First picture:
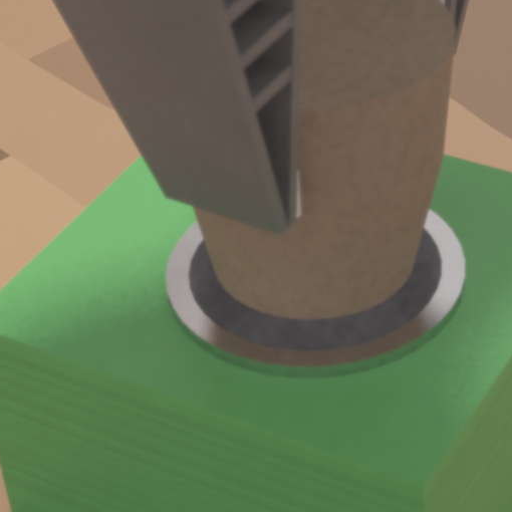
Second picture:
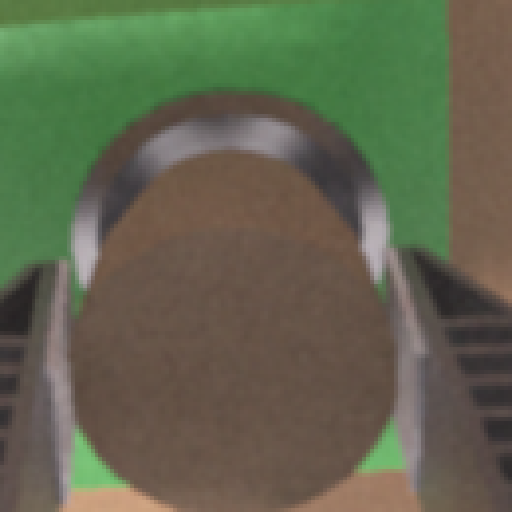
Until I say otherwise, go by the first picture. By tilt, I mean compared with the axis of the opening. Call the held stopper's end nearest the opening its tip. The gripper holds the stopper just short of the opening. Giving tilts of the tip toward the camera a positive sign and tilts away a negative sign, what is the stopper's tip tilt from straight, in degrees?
+2°
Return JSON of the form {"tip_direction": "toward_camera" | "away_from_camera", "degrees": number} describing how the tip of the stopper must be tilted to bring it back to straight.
{"tip_direction": "away_from_camera", "degrees": 2}
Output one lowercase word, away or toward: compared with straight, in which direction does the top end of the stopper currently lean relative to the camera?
away
